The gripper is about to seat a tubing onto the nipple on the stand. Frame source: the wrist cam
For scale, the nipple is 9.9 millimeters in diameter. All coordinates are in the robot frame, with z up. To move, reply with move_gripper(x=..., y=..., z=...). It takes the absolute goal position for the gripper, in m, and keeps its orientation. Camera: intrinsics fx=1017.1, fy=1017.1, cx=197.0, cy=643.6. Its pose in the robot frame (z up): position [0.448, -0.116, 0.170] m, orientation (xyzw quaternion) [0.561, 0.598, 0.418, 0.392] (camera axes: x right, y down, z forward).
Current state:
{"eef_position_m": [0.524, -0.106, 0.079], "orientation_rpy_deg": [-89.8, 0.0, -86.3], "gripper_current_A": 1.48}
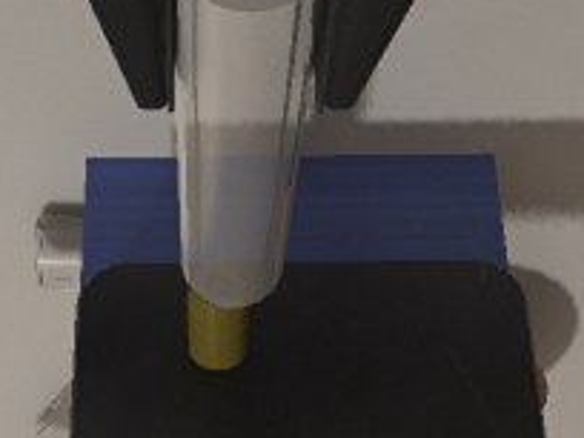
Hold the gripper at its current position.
move_gripper(x=0.524, y=-0.106, z=0.079)
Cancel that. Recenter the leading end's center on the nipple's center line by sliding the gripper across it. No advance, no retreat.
move_gripper(x=0.524, y=-0.108, z=0.073)
